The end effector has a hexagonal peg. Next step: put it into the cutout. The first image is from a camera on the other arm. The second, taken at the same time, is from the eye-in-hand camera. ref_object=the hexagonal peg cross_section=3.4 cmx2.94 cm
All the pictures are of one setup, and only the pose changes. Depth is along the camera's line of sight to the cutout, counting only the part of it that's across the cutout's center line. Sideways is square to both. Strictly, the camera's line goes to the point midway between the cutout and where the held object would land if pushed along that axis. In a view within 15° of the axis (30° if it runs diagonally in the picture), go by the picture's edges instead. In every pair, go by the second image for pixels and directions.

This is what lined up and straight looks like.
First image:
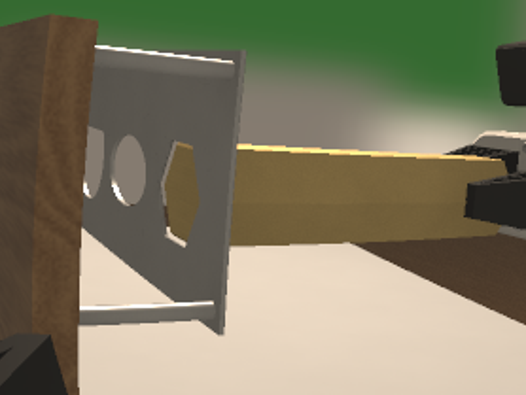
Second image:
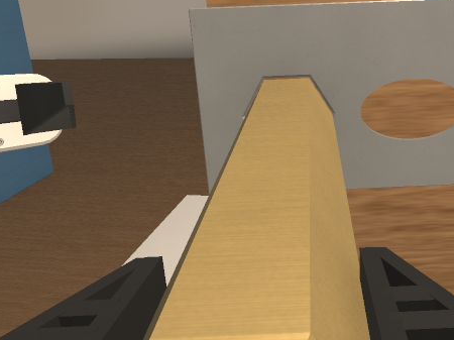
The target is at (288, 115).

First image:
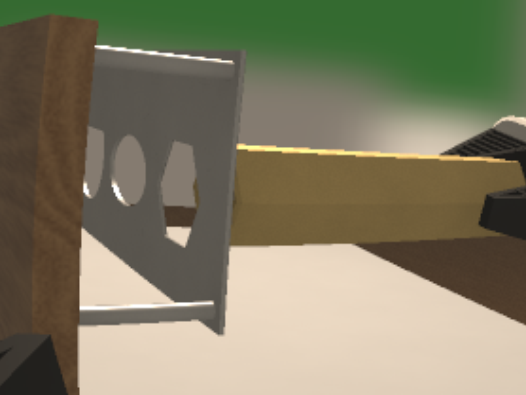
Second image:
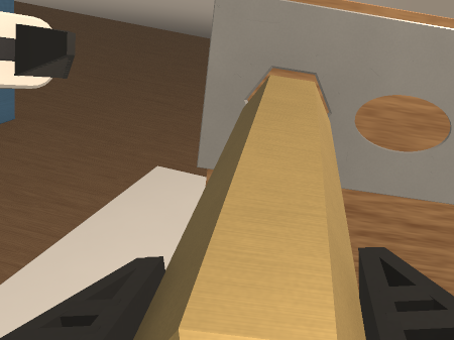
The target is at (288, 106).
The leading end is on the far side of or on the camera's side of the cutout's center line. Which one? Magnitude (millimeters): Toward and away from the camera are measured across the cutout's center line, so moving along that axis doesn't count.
0 mm
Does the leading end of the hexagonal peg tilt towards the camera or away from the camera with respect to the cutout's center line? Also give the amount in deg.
0 deg

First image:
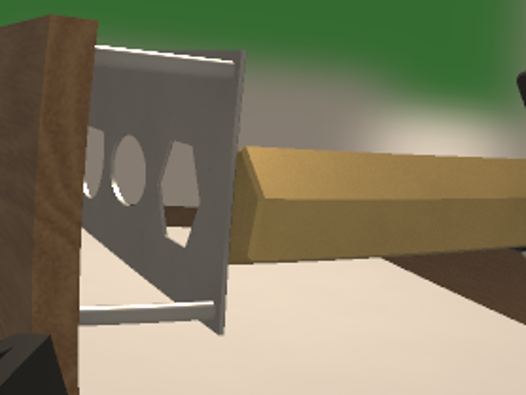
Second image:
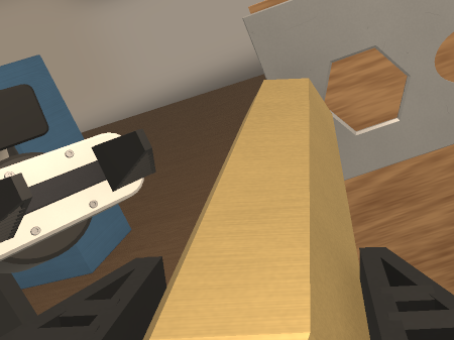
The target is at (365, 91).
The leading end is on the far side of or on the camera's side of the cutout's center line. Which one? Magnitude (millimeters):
5 mm to the far side
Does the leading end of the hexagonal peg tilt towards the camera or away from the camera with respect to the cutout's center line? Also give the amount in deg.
0 deg

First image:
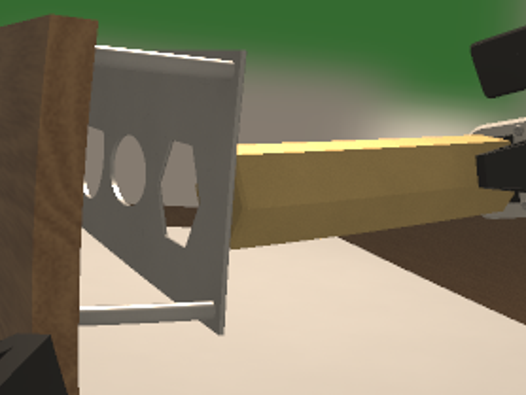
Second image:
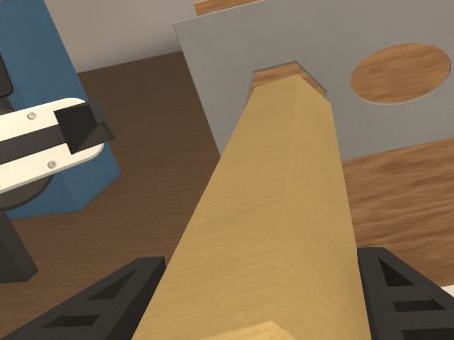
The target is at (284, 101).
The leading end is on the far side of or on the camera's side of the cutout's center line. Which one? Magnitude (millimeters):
0 mm
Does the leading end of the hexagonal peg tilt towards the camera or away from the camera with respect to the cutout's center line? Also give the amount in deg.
5 deg away

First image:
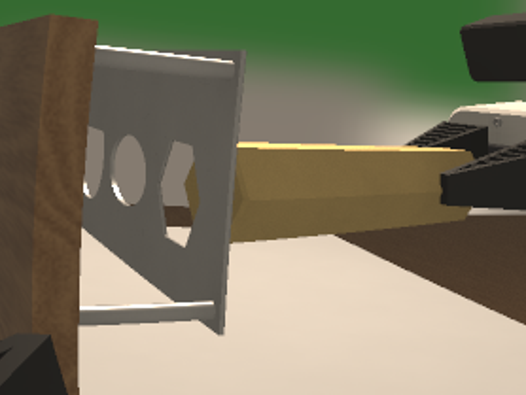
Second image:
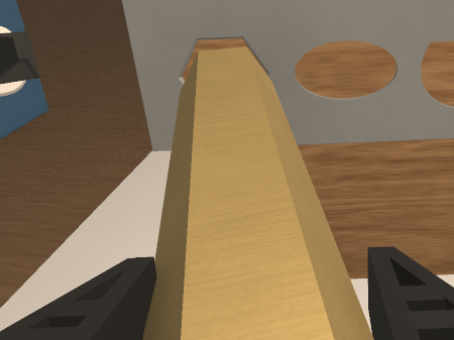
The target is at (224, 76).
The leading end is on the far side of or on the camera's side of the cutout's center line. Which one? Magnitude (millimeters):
2 mm to the camera's side
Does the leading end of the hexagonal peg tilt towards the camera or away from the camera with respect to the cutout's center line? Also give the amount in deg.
6 deg away

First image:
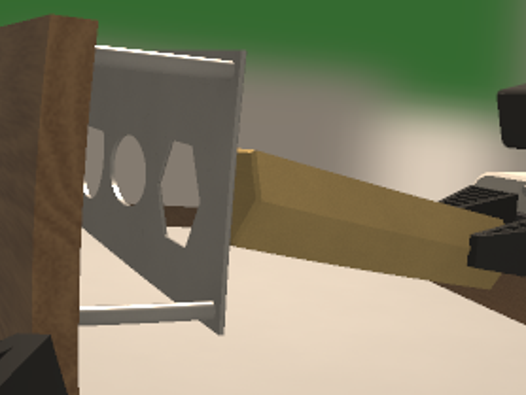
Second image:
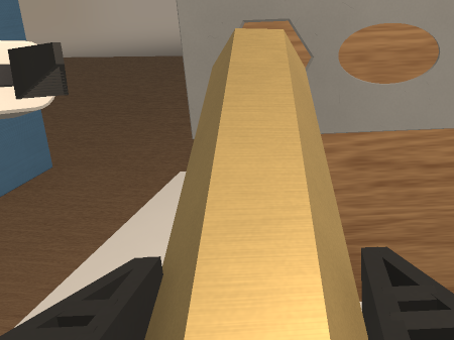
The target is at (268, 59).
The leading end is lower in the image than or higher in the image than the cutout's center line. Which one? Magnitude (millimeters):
0 mm
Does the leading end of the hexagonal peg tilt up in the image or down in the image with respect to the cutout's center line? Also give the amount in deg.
12 deg up
